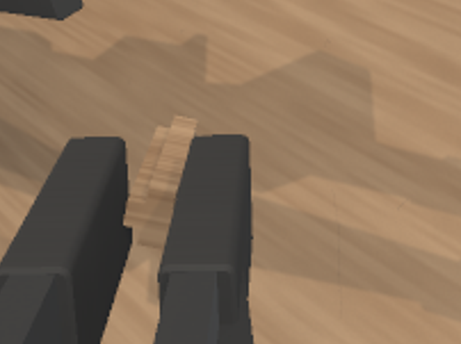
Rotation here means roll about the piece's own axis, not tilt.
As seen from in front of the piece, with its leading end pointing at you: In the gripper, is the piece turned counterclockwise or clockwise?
Counterclockwise
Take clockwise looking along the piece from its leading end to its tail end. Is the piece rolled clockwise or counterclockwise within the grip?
Counterclockwise
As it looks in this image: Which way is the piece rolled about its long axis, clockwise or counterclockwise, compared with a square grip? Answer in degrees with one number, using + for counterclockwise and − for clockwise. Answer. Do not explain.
-14
